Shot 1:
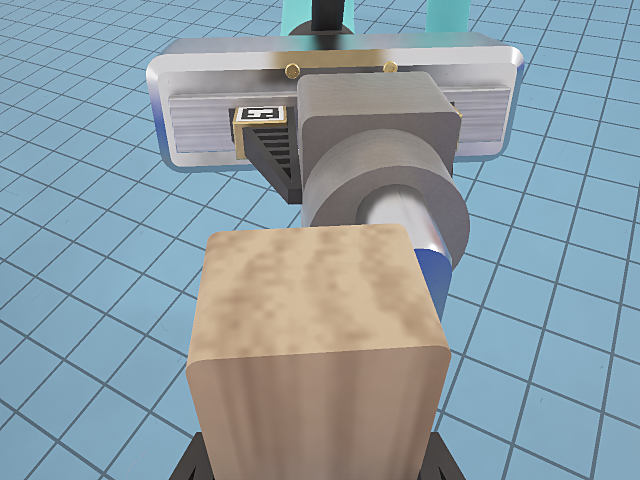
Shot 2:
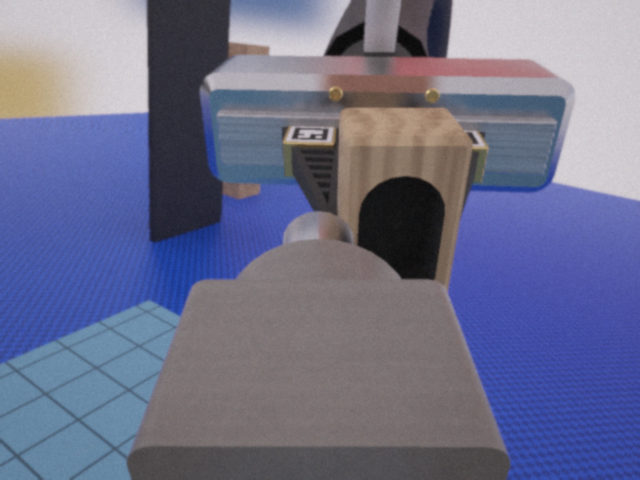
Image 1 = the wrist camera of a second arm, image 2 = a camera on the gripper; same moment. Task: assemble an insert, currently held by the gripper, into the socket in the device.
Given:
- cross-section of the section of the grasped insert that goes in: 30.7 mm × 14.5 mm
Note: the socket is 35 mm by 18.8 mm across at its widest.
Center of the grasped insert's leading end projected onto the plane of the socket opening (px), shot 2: (318, 251)
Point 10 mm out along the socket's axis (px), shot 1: (306, 300)
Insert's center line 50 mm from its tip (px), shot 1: (364, 168)
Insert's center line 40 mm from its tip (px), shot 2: (318, 434)
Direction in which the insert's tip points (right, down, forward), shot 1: [0.08, 0.61, -0.79]
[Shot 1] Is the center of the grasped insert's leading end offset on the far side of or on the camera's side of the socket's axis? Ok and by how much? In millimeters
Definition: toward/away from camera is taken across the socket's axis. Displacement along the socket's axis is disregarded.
Far side, 5 mm
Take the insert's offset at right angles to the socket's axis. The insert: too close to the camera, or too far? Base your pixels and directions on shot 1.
Too far
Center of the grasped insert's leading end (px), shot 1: (407, 309)
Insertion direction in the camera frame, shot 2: [0.00, -0.50, 0.86]
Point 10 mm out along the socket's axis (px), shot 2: (405, 272)
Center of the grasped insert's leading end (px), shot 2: (318, 271)
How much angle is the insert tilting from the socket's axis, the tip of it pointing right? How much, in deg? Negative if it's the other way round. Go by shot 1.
0
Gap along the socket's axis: 8 mm
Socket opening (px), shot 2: (398, 246)
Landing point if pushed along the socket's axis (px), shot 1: (417, 342)
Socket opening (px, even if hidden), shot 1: (310, 344)
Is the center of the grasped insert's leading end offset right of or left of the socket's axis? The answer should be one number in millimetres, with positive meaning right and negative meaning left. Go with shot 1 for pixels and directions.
18
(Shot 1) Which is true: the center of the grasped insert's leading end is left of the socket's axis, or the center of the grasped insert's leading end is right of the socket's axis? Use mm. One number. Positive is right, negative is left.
18
